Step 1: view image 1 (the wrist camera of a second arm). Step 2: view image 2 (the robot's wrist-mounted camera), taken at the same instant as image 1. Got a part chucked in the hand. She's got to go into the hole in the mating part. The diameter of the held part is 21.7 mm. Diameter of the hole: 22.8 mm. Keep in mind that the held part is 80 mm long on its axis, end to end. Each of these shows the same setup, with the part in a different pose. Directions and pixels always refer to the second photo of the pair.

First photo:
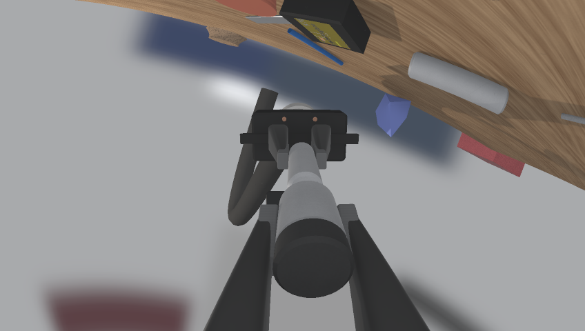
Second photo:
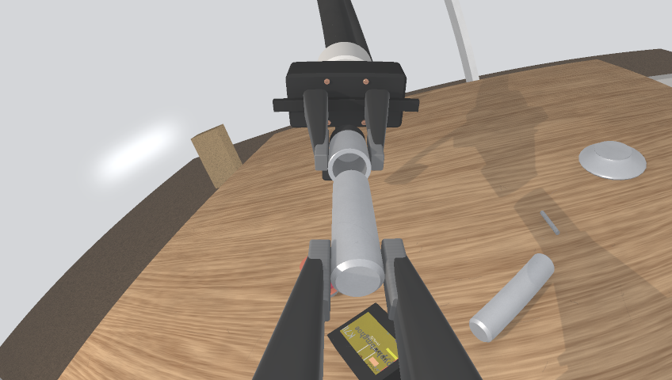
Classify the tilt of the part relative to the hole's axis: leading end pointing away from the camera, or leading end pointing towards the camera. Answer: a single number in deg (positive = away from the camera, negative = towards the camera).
0
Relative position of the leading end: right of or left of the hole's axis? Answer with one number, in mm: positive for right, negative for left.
0.0
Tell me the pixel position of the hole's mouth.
[349, 168]
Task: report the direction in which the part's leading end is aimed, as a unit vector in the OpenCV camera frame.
[0.00, -0.50, 0.87]

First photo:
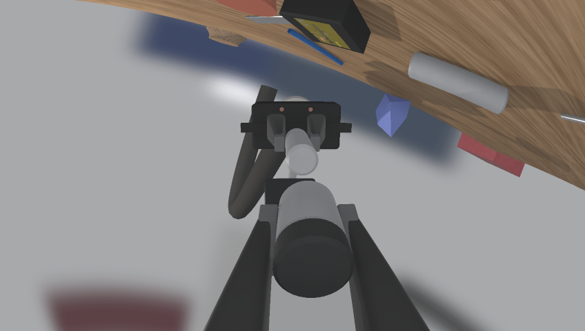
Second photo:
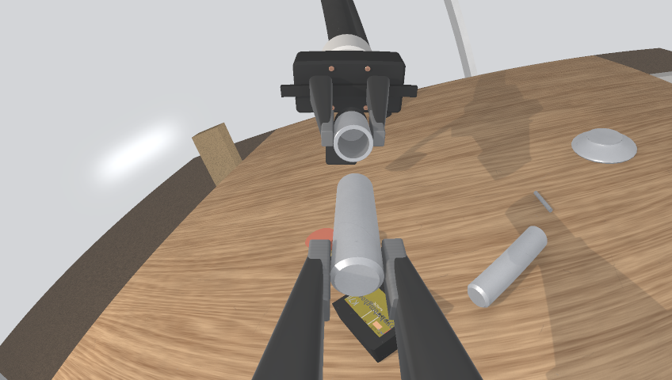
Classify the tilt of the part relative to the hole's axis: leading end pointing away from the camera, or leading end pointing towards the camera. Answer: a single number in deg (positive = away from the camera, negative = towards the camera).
2
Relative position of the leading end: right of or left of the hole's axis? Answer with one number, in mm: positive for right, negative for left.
-2.3
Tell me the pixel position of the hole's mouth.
[353, 144]
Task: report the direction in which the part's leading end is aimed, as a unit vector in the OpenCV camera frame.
[0.04, -0.46, 0.89]
